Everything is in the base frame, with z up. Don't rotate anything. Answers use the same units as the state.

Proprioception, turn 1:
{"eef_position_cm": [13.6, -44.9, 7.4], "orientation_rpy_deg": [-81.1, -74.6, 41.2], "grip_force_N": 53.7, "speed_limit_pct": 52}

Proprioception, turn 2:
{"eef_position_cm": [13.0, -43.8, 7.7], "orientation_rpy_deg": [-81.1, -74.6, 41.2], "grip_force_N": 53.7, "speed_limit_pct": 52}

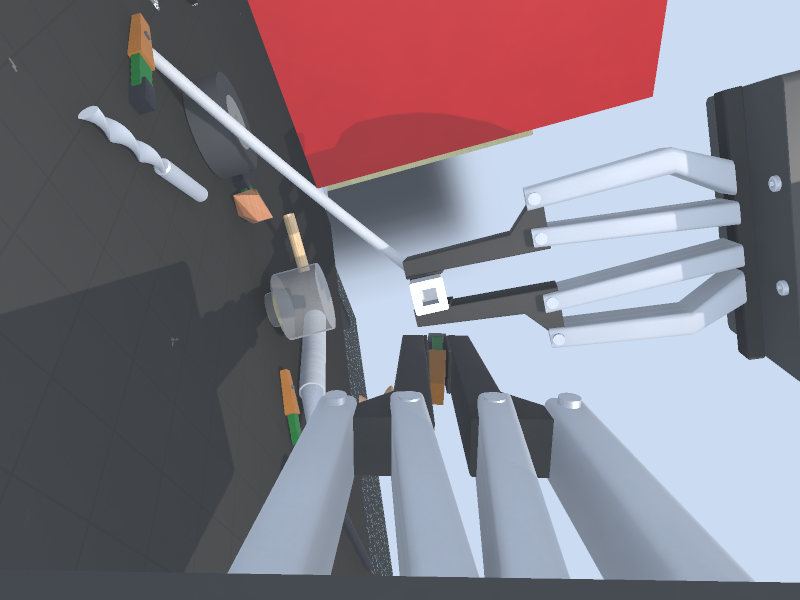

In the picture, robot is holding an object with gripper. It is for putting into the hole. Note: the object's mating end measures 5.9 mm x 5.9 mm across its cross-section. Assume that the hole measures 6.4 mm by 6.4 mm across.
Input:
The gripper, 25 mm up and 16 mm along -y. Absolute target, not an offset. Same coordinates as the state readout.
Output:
[13.0, -45.4, 10.2]
